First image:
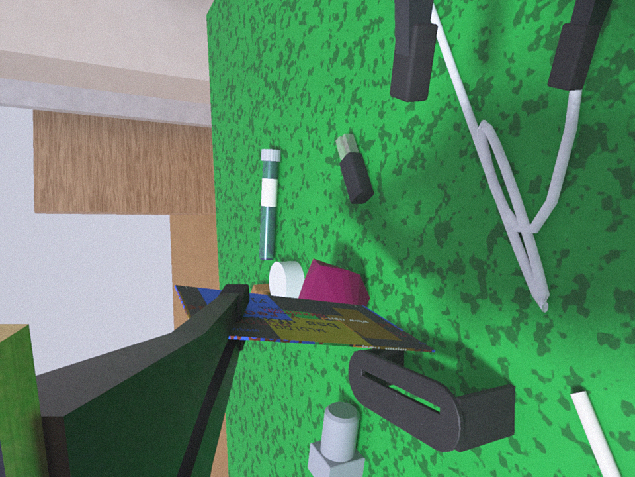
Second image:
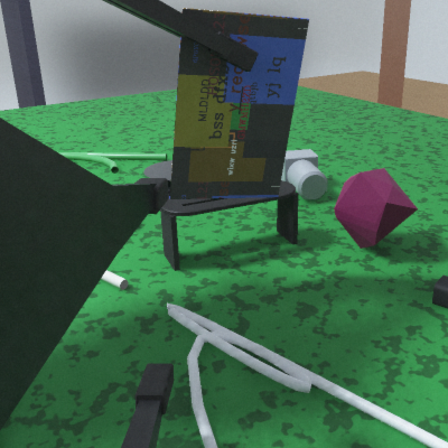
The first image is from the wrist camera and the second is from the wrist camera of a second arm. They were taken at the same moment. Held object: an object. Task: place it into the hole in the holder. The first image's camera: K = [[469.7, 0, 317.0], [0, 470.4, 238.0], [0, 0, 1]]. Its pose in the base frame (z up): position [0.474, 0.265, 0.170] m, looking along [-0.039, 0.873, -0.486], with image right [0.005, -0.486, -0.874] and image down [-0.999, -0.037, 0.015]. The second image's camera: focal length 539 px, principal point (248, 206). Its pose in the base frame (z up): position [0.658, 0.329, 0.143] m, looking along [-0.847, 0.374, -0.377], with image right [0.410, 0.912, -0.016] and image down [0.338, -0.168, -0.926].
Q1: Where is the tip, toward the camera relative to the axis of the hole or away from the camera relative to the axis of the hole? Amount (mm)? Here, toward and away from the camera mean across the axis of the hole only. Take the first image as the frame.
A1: 27.3 mm toward
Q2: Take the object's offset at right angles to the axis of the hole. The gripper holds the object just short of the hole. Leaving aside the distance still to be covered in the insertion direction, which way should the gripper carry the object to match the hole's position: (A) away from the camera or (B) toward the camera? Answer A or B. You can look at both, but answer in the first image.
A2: A
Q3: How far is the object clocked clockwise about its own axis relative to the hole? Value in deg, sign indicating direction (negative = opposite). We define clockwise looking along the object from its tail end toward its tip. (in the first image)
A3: 8
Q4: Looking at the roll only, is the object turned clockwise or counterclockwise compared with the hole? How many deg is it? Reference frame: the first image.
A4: 8 degrees clockwise
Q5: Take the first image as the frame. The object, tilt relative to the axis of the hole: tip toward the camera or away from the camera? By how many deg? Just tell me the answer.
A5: 1 degree toward
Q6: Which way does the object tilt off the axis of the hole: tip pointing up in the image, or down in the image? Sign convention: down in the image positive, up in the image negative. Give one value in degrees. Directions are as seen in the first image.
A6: 11
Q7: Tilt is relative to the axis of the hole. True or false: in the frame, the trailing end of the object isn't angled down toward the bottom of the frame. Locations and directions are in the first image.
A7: True
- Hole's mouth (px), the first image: (396, 389)
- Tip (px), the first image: (395, 326)
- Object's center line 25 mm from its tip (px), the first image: (342, 321)
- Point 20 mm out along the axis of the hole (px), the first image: (360, 397)
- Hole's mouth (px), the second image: (230, 196)
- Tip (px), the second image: (225, 198)
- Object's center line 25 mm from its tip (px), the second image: (231, 150)
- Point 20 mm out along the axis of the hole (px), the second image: (229, 162)
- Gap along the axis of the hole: 13.9 mm
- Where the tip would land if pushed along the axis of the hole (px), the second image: (226, 224)
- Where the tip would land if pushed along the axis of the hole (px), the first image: (421, 322)
